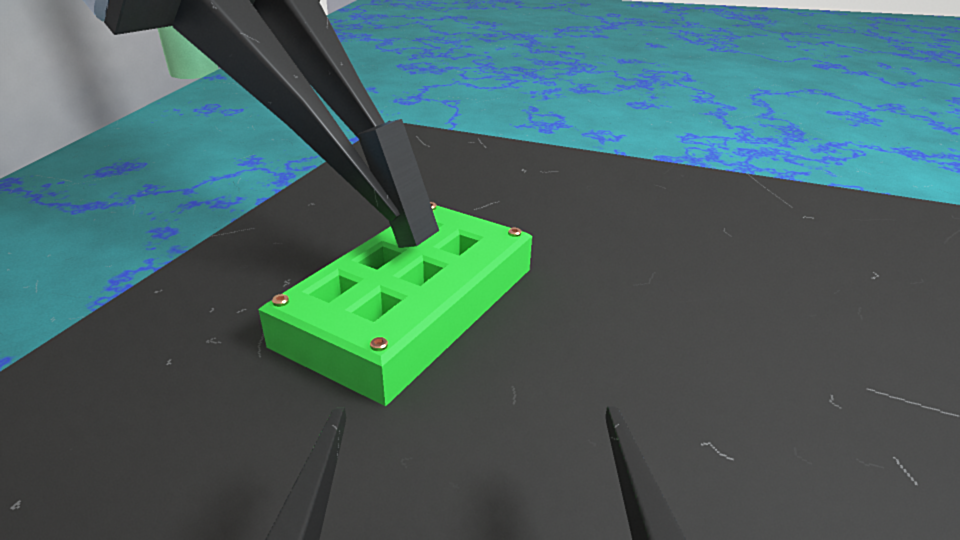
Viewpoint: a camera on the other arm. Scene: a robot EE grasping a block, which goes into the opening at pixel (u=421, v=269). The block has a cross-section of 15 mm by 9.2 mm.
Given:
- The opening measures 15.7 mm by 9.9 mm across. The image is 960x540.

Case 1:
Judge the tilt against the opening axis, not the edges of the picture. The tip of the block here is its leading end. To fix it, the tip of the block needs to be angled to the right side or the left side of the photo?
It needs to be angled to the left side.

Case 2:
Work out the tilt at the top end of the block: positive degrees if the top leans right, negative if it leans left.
-17°

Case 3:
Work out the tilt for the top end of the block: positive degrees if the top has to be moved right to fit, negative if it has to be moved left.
+17°

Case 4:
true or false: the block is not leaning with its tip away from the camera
true

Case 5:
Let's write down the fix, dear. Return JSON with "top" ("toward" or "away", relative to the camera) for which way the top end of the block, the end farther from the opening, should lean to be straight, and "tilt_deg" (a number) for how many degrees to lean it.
{"top": "toward", "tilt_deg": 14}

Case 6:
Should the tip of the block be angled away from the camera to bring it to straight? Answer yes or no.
yes

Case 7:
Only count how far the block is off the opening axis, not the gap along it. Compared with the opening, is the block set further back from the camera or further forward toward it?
Further back

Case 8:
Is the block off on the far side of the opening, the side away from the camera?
Yes

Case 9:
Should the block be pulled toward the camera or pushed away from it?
pulled
